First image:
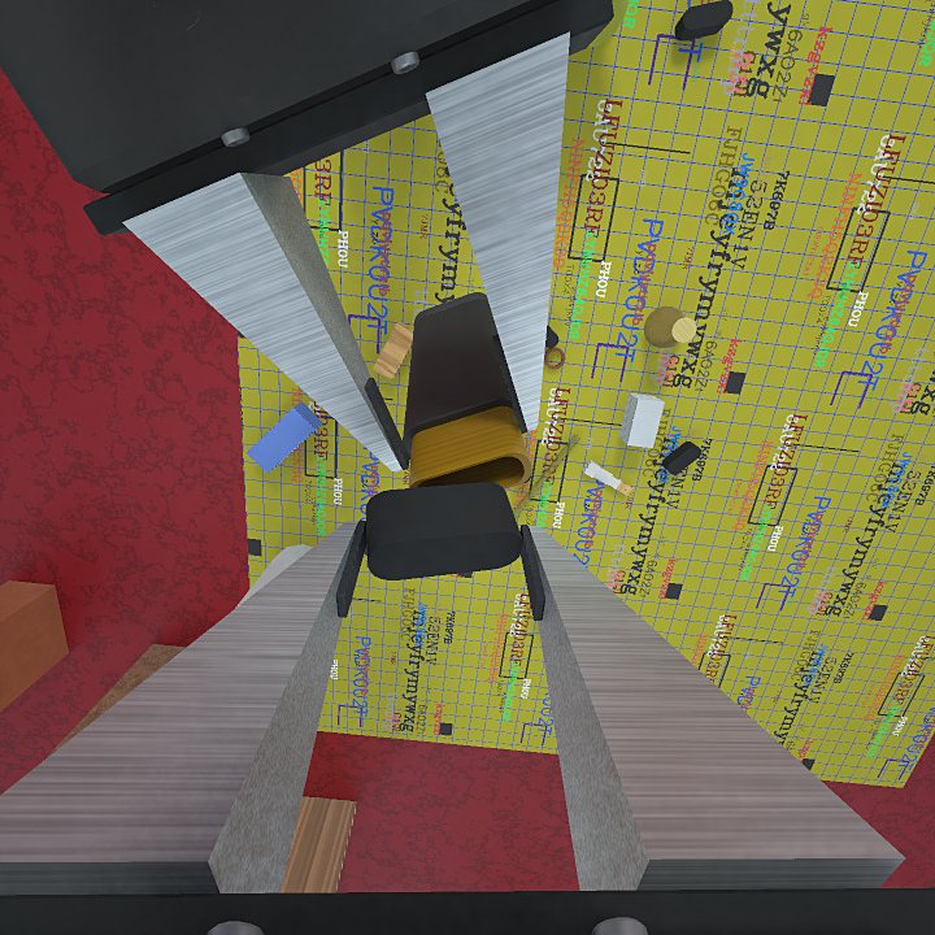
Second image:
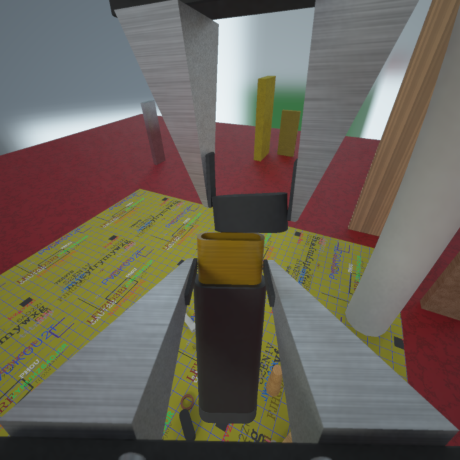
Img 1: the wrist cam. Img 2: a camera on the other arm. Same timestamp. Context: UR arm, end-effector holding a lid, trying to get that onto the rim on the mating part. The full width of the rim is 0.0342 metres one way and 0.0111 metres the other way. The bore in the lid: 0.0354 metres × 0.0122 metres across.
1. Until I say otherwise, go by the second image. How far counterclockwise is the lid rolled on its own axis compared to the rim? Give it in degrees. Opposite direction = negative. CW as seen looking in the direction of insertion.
-22
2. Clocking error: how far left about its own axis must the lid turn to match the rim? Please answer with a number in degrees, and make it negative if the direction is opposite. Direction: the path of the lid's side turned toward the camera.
-22
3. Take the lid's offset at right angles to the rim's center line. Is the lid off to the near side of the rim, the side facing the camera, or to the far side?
far
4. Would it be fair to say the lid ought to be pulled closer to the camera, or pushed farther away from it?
pulled
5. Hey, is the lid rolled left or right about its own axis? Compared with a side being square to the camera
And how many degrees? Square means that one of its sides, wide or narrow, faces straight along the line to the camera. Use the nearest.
Left, 18°
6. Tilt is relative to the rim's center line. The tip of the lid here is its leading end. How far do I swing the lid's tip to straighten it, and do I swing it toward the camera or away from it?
8°, away from the camera
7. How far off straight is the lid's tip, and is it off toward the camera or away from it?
8°, toward the camera
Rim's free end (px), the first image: (469, 482)
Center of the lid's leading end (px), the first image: (437, 504)
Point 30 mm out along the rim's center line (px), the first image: (477, 567)
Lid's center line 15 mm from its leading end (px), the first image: (446, 548)
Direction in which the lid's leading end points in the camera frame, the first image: [-0.18, -0.66, 0.73]
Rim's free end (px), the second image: (230, 236)
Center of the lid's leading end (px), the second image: (249, 229)
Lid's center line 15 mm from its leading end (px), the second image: (248, 199)
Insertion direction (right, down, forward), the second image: [-0.02, 0.94, 0.35]
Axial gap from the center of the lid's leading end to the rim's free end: 3 mm
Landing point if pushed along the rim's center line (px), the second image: (249, 235)
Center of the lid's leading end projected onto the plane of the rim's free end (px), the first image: (437, 497)
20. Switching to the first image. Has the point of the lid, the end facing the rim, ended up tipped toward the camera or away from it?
Toward the camera
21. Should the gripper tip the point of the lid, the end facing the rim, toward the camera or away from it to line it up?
Away from it
